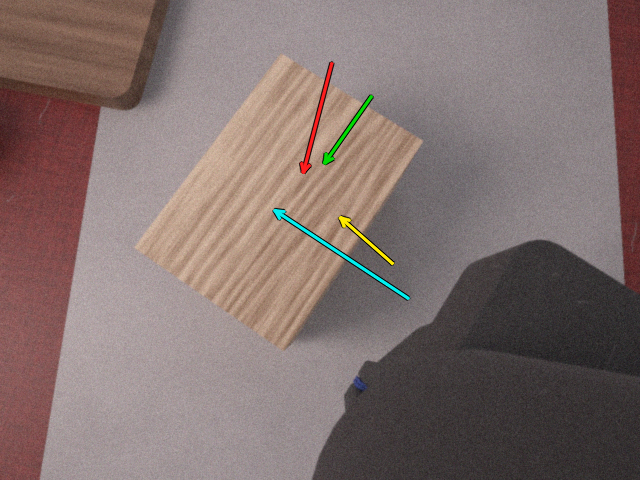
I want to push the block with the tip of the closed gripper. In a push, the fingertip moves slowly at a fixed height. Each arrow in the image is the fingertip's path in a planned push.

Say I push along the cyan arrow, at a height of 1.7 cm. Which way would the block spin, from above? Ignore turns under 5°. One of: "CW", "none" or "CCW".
none
